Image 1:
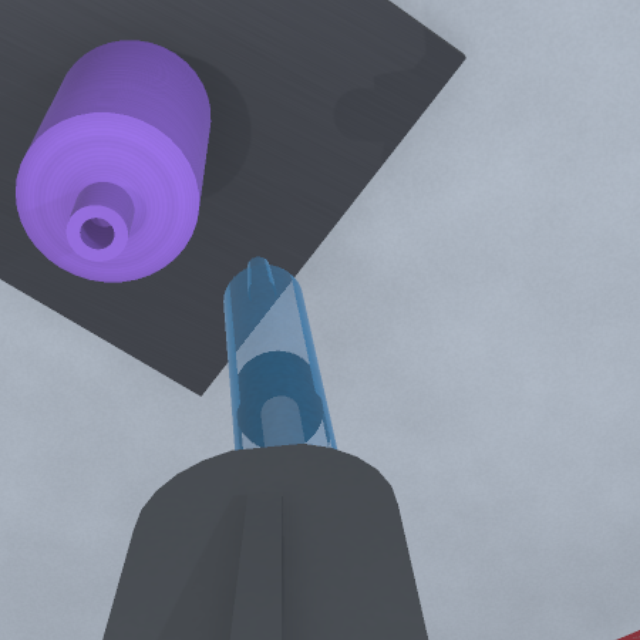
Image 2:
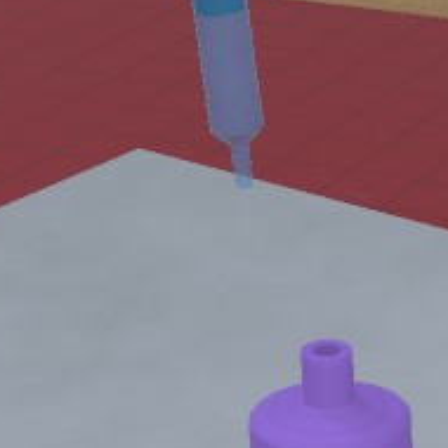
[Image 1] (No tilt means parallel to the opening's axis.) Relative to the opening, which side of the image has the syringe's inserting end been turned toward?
Left
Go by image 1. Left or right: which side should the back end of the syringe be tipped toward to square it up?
Left
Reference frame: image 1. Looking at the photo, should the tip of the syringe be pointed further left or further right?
It should be pointed further right.
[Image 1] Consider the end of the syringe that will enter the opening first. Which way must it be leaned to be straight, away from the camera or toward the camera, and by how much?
Toward the camera, 4°
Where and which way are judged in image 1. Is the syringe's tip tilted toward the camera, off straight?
No.
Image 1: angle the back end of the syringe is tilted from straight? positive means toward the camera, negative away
+4°
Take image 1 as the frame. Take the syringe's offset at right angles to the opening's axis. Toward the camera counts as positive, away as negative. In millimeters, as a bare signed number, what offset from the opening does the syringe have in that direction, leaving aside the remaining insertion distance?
11.7
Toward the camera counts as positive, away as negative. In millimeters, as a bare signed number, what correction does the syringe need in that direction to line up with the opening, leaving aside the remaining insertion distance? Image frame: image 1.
-11.7
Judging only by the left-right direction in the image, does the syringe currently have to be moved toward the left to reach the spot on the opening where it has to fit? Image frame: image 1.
Yes
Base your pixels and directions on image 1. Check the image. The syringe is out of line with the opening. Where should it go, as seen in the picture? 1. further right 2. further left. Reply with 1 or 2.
2
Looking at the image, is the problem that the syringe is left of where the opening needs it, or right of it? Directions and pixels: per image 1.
It's right of it.
